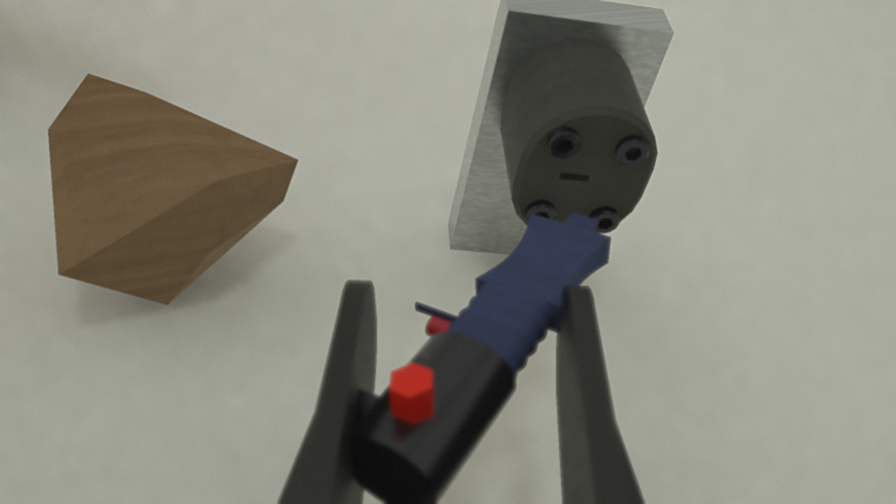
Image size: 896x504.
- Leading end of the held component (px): (584, 218)
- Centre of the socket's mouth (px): (574, 178)
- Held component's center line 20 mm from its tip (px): (517, 305)
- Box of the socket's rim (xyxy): [559, 173, 590, 182]
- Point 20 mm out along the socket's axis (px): (601, 283)
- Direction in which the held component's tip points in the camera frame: [0.50, -0.53, 0.69]
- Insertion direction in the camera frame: [-0.05, -0.70, 0.71]
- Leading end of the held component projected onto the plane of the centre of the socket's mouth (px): (574, 178)
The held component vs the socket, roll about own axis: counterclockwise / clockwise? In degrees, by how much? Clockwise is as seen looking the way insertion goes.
13 deg counterclockwise
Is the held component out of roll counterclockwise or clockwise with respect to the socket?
Counterclockwise
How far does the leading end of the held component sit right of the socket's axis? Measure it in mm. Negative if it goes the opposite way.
0.0
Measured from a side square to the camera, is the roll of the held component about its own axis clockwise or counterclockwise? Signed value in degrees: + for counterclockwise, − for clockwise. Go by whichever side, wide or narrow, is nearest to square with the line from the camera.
+26
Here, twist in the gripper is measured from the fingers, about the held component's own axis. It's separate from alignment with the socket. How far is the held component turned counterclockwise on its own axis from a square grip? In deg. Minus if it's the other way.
+2
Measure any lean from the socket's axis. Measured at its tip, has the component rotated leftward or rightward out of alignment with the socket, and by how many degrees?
Rightward, 29°
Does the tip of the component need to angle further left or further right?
Further left
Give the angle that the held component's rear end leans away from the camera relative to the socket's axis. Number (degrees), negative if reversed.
-17
